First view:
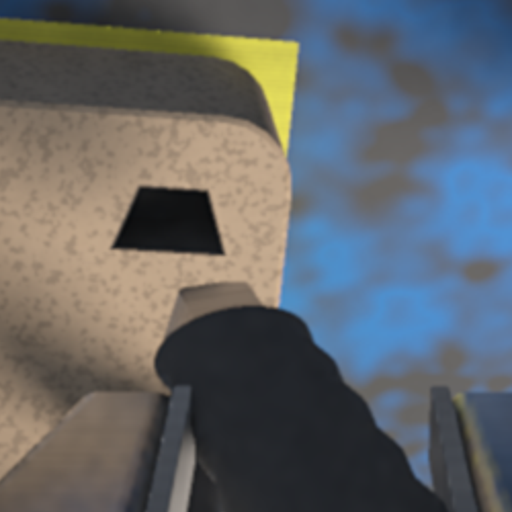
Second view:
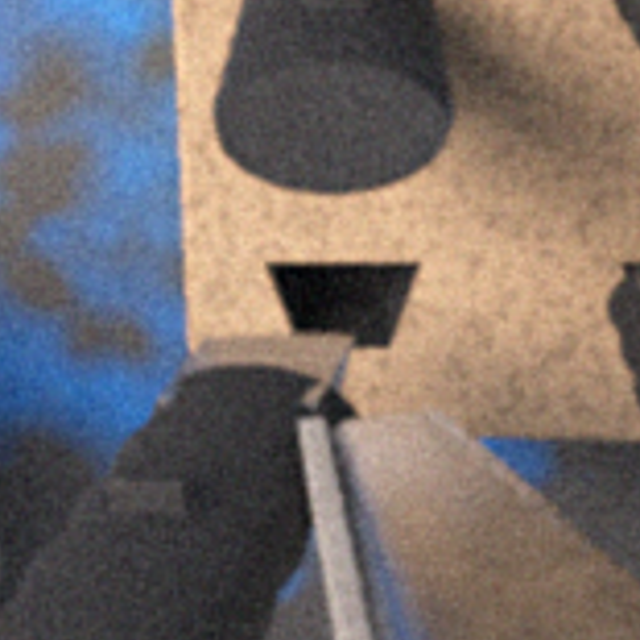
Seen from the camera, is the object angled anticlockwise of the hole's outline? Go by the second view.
Yes
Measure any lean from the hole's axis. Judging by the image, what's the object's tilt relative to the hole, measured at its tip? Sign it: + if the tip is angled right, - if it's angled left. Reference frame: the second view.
13°
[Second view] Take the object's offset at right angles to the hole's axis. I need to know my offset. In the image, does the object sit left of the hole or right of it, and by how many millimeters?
Left of it, 3.5 mm
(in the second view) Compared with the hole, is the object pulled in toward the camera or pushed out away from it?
Pulled in
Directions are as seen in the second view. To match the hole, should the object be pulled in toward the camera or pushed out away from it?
Pushed out
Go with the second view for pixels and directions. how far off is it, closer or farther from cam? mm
closer, 2.3 mm
